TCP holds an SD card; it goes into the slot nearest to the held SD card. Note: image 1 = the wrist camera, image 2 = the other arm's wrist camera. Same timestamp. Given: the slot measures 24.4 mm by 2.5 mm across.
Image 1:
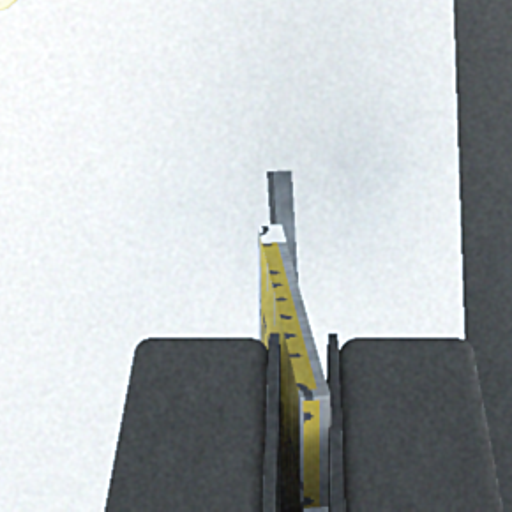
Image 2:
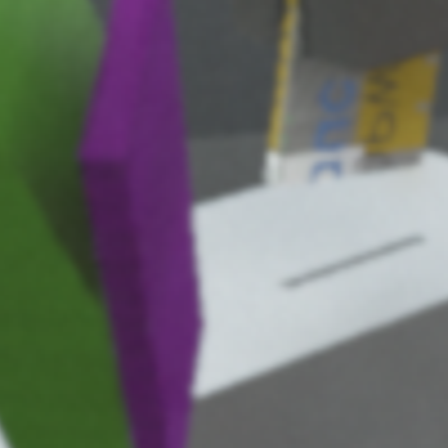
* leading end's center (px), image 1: (270, 353)
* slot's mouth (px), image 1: (286, 285)
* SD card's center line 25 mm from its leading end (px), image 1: (304, 507)
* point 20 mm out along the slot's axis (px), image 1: (282, 406)
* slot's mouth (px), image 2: (354, 261)
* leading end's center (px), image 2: (346, 174)
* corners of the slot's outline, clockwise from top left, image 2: (276, 283), (415, 234), (428, 239), (289, 289)
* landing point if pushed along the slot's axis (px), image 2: (348, 258)
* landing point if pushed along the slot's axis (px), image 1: (273, 286)

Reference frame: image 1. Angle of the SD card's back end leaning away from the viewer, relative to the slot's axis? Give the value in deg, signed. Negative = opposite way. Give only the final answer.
-6

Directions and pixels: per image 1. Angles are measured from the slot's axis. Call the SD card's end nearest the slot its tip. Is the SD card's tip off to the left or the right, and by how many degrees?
The left, 7°

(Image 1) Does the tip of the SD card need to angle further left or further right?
Further right

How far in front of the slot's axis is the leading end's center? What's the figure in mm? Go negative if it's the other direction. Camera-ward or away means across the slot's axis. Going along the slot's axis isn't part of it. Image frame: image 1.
-0.1

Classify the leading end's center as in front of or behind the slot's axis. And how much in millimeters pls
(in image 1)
behind, 0.1 mm

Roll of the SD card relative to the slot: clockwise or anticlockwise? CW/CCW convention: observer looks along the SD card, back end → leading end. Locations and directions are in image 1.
clockwise
